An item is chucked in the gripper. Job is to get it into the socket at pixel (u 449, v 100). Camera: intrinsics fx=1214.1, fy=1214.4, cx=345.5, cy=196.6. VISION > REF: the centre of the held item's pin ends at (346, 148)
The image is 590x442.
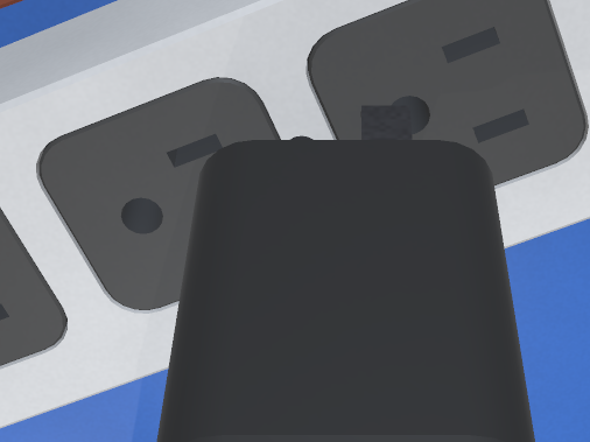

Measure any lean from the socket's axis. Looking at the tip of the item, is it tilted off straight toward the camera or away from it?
Toward
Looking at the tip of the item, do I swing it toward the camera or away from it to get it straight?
Away
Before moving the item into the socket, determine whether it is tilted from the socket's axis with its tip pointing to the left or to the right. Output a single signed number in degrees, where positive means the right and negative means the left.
4
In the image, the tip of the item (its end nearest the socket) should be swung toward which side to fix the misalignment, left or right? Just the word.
left
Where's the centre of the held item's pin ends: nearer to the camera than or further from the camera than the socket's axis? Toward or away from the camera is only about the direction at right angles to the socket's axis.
Further
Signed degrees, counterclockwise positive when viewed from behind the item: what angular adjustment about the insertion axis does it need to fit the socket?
+21
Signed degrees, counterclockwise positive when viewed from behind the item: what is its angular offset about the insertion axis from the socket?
-21
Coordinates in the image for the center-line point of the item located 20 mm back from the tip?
(346, 244)
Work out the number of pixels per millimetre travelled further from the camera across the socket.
6.8
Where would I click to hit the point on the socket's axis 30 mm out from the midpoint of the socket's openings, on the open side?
(482, 211)
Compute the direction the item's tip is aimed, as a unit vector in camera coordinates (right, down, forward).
[0.00, -0.61, 0.79]
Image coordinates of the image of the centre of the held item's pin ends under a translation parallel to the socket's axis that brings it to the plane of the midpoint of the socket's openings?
(345, 140)
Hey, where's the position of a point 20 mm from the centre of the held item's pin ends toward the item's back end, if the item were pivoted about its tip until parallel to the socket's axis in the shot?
(354, 223)
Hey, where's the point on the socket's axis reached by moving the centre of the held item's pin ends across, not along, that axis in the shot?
(452, 107)
